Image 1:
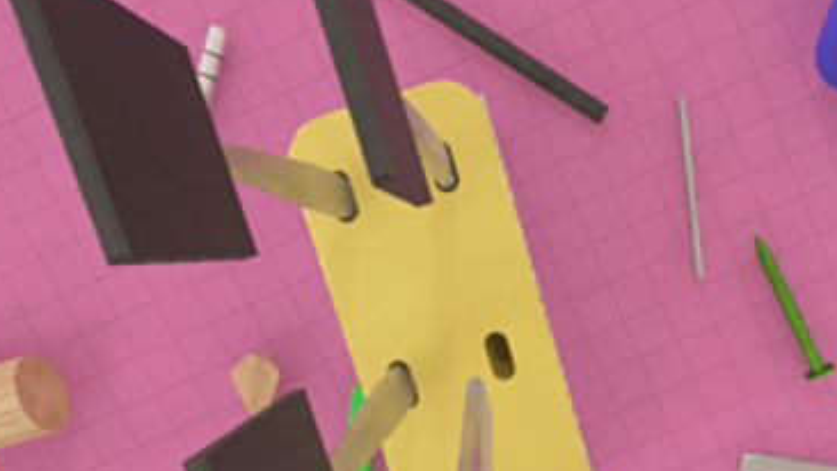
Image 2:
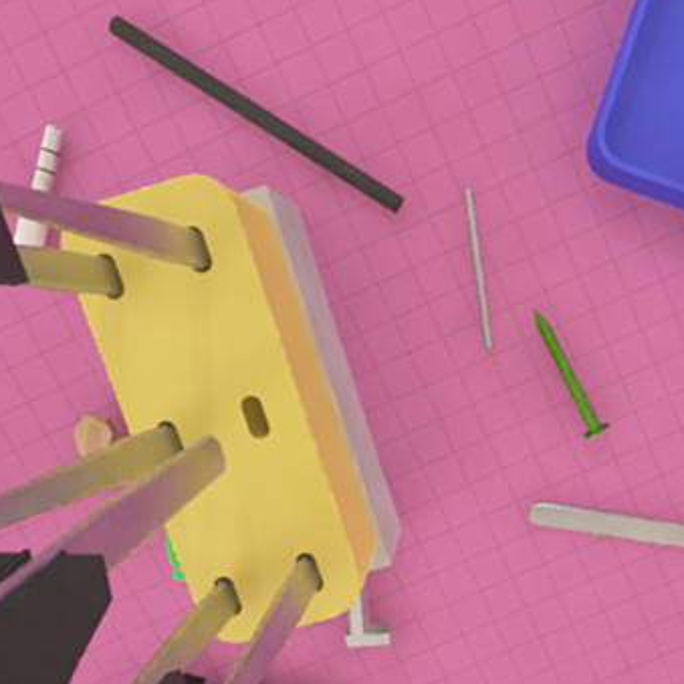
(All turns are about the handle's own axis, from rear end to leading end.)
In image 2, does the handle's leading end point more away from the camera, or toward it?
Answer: Away

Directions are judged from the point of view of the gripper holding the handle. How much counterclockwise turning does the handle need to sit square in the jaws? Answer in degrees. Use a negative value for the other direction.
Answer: -17
